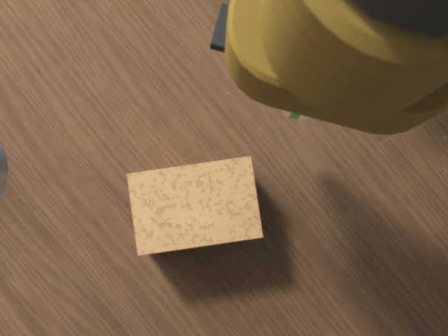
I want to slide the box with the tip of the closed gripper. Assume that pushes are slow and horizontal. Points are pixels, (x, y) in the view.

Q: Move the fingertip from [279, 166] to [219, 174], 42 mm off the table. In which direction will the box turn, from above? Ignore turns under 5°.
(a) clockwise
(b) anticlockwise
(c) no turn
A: b

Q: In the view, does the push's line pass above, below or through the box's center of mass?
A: Above it

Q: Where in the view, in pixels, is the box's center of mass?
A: [195, 207]
